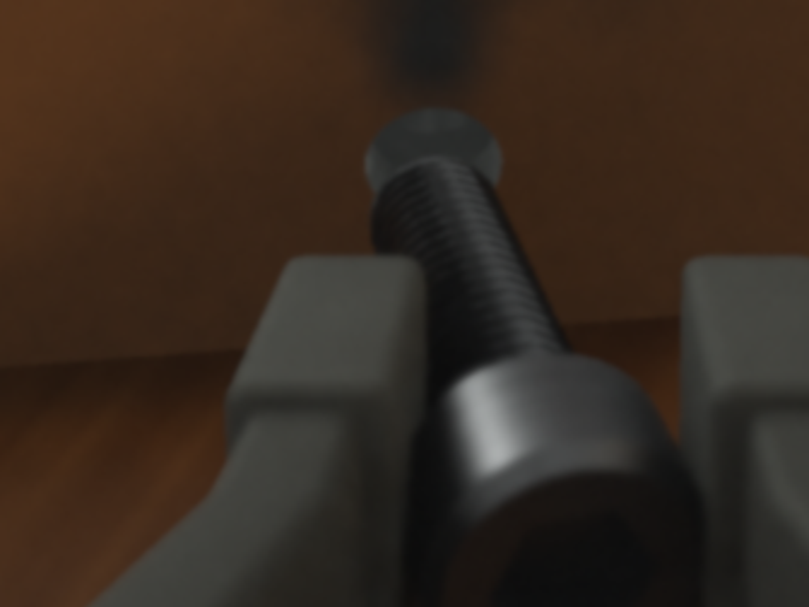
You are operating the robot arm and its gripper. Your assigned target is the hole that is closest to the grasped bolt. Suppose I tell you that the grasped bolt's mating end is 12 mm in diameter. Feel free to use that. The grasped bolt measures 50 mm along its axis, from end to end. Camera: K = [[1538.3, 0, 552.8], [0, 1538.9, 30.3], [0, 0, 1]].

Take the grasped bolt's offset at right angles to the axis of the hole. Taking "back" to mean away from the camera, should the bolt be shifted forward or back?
back

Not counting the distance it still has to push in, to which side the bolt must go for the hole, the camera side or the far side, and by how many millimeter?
To the far side, 3.6 mm.

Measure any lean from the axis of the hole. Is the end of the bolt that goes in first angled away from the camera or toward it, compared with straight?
away

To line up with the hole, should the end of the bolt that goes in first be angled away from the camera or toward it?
toward

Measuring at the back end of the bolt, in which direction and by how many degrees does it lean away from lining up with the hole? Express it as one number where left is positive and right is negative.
-8.8°

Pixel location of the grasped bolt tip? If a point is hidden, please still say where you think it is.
[432, 213]

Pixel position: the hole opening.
[433, 164]

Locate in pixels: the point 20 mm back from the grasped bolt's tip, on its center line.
[477, 328]

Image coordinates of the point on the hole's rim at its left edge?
[365, 168]

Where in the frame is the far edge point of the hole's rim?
[436, 218]

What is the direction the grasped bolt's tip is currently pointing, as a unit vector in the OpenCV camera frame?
[-0.24, -0.34, 0.91]

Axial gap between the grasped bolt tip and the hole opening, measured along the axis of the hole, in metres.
0.0125 m

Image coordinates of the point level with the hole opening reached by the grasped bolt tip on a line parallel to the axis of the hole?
[429, 134]

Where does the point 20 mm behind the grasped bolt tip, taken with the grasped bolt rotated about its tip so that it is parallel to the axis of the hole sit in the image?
[439, 370]
